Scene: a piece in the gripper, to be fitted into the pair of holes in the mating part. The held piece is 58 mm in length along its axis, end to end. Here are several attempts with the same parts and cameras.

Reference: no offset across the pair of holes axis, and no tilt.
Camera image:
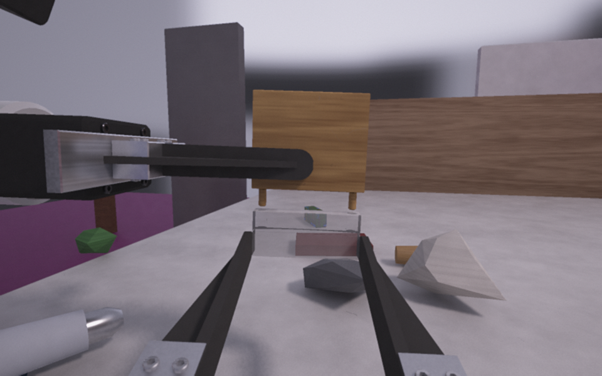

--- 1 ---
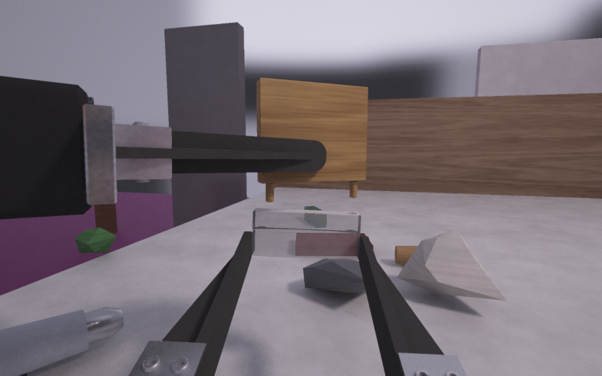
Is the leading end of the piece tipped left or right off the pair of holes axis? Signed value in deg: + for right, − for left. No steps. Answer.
+1.9
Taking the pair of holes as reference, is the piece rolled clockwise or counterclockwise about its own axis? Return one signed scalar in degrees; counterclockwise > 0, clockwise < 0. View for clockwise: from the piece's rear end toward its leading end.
+22.1
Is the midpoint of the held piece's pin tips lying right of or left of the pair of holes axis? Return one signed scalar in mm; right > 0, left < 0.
+3
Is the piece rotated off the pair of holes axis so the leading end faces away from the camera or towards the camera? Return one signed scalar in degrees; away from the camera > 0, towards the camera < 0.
-0.9
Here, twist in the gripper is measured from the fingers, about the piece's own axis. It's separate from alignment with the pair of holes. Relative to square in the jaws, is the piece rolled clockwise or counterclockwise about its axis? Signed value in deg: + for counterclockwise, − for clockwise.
-11.1
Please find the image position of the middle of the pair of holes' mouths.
[306, 211]
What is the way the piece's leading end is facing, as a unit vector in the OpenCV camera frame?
[0.00, 0.99, 0.10]
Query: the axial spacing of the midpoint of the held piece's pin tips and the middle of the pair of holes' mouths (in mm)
6

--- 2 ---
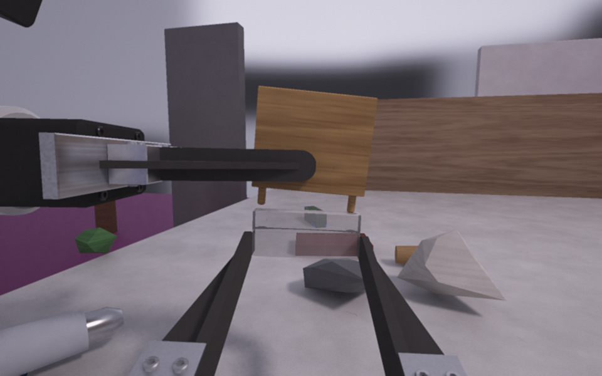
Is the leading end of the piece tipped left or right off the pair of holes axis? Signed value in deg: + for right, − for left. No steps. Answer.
-3.6
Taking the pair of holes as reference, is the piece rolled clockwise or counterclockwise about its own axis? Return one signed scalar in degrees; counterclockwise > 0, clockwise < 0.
+2.9
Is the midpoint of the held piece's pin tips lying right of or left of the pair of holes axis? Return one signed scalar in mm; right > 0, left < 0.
-1
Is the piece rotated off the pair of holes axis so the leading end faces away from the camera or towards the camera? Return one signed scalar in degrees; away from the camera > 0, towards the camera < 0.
+3.6
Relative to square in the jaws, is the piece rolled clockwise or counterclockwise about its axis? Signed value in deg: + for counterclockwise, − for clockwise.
+0.2
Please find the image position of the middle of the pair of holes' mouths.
[306, 211]
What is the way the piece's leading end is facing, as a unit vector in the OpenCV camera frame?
[-0.10, 0.98, 0.18]
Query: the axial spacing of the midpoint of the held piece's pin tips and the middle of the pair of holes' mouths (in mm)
2

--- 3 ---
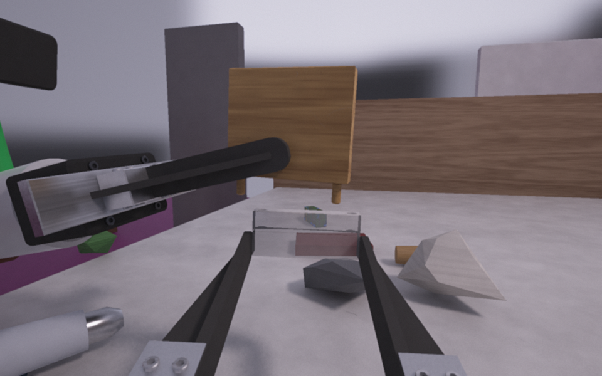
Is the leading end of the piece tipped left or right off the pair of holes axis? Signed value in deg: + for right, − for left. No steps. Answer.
-0.7
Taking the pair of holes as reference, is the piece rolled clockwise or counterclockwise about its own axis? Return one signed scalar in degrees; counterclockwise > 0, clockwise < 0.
-14.6
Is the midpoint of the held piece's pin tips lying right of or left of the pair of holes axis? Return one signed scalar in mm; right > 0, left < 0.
-10
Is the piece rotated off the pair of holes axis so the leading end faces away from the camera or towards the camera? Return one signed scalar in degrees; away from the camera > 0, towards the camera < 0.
+0.9
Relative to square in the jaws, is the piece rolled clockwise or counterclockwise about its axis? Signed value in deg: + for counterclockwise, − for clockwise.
-0.5
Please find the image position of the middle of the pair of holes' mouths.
[306, 211]
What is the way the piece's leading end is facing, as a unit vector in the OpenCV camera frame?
[-0.05, 0.99, 0.14]
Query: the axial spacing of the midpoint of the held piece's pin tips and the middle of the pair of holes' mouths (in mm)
9

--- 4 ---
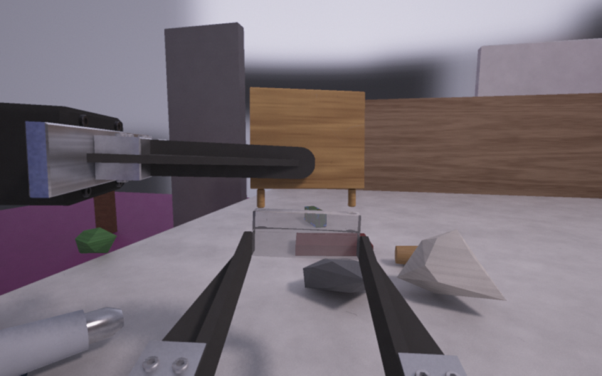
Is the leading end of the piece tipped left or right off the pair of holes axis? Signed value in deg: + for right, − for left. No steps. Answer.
+2.1
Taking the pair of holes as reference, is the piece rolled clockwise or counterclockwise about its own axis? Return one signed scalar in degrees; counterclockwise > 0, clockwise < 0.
+9.4
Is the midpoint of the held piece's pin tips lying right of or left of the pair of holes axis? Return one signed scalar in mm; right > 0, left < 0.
0
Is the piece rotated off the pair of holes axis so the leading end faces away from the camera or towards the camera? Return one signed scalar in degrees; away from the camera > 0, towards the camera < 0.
-5.2
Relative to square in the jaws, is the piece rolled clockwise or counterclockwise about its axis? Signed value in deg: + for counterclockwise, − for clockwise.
-2.0
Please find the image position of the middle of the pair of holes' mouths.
[306, 211]
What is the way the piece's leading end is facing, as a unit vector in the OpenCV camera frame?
[0.00, 1.00, 0.03]
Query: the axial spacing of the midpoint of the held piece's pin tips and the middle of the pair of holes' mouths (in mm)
3

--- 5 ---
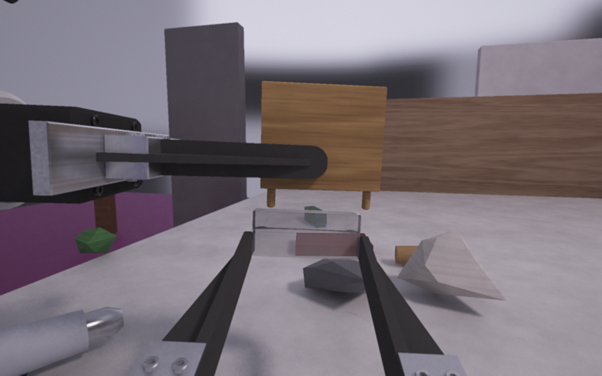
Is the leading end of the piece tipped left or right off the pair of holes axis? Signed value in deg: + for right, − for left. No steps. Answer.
-0.1
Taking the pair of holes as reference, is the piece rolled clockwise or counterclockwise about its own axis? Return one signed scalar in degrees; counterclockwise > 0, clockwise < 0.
+4.8
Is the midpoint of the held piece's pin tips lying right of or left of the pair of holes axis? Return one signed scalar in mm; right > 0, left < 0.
+6
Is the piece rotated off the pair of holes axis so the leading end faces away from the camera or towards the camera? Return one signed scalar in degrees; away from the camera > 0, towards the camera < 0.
+1.4
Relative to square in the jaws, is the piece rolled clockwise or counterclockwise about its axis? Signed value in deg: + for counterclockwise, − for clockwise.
0.0
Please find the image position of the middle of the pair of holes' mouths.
[306, 211]
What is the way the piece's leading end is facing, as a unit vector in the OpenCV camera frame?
[-0.04, 0.99, 0.15]
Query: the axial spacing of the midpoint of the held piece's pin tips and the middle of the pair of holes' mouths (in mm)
4

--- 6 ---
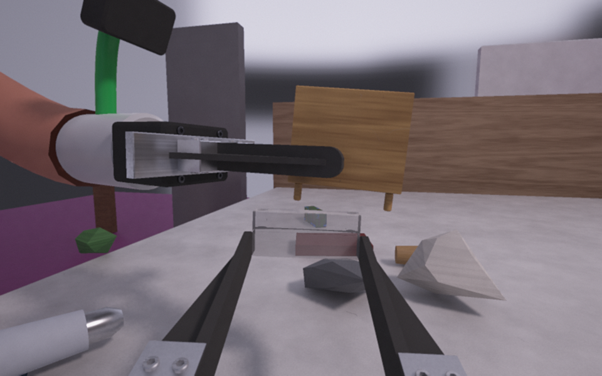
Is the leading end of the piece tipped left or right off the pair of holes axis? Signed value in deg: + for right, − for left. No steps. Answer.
-3.3
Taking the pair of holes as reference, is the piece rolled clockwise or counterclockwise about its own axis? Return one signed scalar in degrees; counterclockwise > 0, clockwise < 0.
-8.0
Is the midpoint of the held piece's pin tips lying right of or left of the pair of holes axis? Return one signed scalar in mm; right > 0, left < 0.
+18
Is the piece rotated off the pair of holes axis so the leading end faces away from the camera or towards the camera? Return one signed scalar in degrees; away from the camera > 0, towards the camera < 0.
-0.4
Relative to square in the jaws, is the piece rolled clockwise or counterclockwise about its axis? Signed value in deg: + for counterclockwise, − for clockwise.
+16.5
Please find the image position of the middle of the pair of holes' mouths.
[306, 211]
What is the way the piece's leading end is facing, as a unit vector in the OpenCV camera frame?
[-0.09, 0.99, 0.12]
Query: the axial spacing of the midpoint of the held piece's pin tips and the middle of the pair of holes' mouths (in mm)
4

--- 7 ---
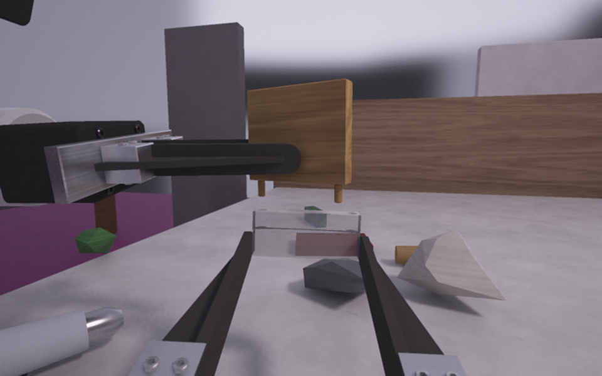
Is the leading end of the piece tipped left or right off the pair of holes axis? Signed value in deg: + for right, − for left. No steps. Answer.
+2.5
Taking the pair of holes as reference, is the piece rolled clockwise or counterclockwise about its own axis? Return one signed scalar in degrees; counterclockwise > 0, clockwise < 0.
-28.0
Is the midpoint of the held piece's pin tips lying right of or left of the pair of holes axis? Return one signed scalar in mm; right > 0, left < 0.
-5
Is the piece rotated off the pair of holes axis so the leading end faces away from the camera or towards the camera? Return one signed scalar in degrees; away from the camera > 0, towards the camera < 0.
0.0
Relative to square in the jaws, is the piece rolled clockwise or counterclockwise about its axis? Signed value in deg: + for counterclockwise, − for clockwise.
-27.8
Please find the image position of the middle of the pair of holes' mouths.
[306, 211]
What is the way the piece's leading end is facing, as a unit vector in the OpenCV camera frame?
[0.01, 0.99, 0.12]
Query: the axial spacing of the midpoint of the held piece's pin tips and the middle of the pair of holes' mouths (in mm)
6
